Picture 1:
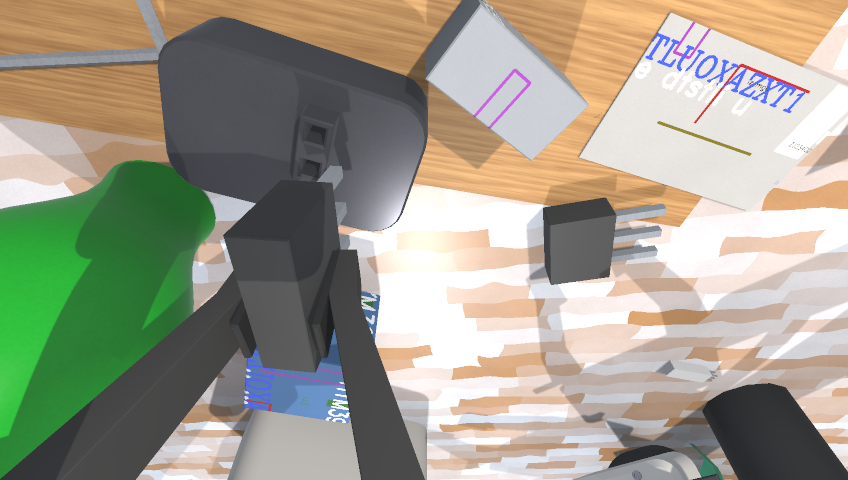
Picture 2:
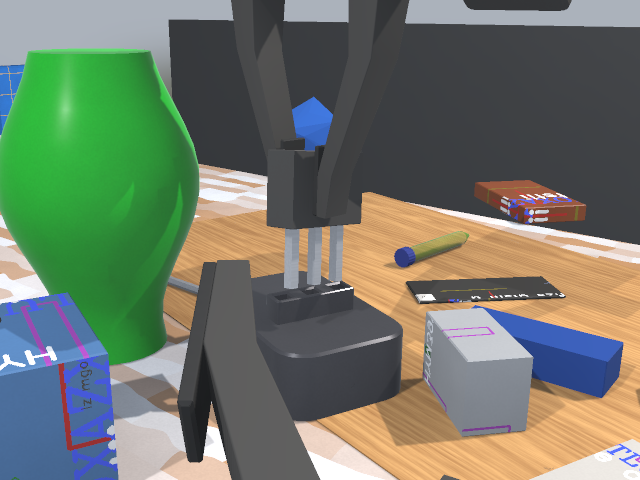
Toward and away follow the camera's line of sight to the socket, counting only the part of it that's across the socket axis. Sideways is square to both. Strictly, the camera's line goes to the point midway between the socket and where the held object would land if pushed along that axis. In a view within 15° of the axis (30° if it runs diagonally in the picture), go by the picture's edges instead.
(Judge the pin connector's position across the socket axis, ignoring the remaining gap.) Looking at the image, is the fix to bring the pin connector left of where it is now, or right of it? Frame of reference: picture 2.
The fix is to bring it left.

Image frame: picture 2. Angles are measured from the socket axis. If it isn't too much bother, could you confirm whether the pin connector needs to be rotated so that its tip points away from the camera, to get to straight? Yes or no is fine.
Yes

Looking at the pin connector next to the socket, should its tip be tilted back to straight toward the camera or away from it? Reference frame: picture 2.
Its tip should be tilted back away from the camera.

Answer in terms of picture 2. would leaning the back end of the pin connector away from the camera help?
no

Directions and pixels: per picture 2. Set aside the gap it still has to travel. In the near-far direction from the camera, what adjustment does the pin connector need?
Move it farther from the camera.

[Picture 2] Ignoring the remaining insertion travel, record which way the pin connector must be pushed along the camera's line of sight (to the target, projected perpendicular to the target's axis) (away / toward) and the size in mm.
Away, 13.5 mm
